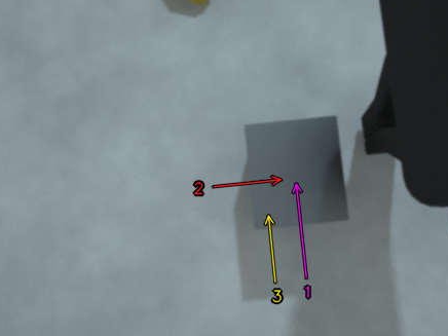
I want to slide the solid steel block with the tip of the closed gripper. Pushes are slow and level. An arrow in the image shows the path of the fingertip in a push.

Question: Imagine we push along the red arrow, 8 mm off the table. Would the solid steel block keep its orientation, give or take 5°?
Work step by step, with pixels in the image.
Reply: The push goes from (213, 186) to (280, 179).
In the image, it goes mostly right.
The center of mass is at (294, 175).
The push's line passes through the center of mass.
Pushing right, through the center of mass, slides it with almost no turn.
Answer: Yes.
